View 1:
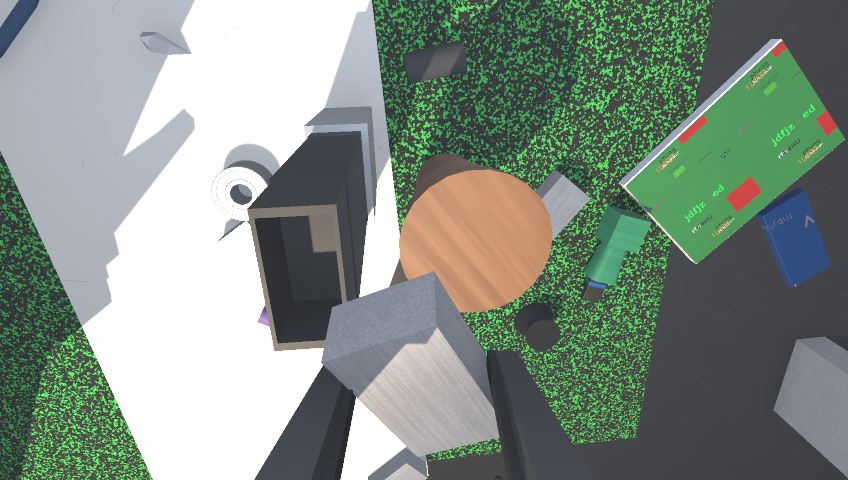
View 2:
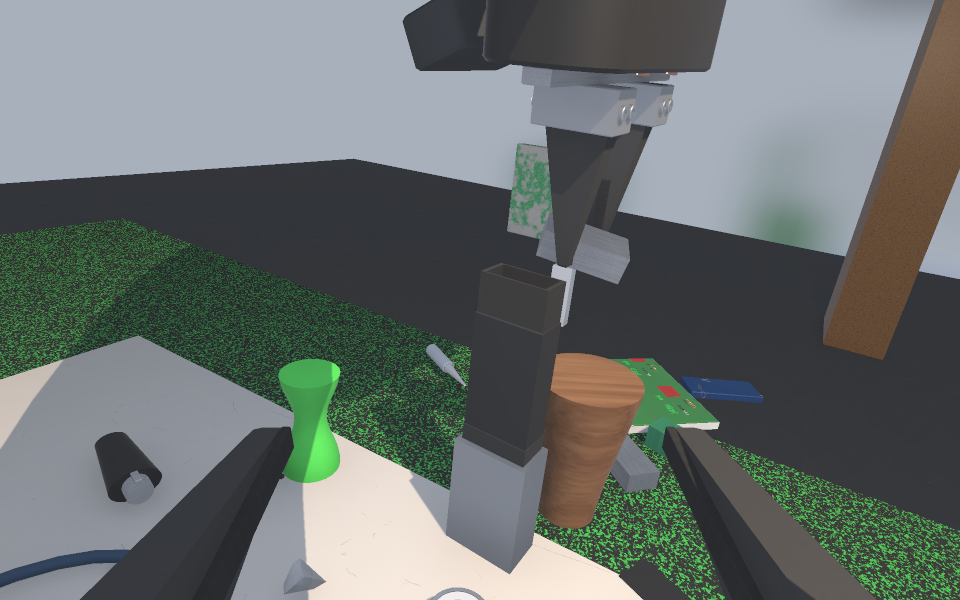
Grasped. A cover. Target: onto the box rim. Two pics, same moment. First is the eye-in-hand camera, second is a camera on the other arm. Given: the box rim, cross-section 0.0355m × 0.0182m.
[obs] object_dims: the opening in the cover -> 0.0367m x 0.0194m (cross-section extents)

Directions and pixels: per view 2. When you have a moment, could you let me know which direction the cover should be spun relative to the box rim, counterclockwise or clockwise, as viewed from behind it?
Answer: Clockwise

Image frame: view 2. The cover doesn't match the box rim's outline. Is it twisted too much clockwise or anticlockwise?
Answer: anticlockwise

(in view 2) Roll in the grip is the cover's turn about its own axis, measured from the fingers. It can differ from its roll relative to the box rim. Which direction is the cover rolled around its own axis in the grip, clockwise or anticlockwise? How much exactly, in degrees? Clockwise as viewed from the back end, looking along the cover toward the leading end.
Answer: Anticlockwise, 25°

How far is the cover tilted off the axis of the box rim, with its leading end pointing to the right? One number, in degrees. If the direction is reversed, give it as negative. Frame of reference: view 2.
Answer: -13

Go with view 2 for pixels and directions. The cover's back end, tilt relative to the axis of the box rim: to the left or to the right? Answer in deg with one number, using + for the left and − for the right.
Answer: -13

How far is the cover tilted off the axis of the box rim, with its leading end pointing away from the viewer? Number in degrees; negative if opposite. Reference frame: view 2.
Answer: 11

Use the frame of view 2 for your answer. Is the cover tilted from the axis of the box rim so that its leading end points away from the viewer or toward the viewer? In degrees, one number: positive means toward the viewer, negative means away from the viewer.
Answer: -11

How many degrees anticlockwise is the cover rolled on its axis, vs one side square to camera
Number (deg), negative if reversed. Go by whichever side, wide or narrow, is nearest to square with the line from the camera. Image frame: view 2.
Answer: 8

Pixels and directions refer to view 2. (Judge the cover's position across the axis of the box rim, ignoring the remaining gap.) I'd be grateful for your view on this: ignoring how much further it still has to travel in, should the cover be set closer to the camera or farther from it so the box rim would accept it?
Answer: closer

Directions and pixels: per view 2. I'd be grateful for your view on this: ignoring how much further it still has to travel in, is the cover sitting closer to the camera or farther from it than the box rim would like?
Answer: farther

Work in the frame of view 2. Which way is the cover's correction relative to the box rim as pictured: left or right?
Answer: Left

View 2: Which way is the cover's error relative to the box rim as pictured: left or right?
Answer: Right
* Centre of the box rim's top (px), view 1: [303, 282]
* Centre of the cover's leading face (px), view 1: [424, 346]
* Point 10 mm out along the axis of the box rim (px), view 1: [295, 305]
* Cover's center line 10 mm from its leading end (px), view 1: [425, 385]
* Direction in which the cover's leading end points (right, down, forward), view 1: [-0.01, -0.62, 0.78]
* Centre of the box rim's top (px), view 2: [523, 276]
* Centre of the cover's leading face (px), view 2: [577, 259]
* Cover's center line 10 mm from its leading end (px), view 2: [585, 241]
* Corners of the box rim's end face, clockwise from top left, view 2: [480, 270], [501, 262], [566, 281], [548, 291]
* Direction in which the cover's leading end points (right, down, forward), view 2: [-0.27, 0.80, 0.53]
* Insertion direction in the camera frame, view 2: [-0.09, 0.93, 0.35]
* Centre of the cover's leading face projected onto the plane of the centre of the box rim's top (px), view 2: [575, 271]
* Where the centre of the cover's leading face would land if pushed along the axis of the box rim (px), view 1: [422, 329]

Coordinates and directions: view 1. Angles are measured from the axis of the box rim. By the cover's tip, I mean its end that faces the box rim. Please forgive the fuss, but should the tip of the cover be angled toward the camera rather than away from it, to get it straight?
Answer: No

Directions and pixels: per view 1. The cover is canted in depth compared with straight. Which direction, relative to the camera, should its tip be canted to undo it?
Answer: Away from the camera

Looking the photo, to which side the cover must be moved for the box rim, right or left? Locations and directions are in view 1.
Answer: Left
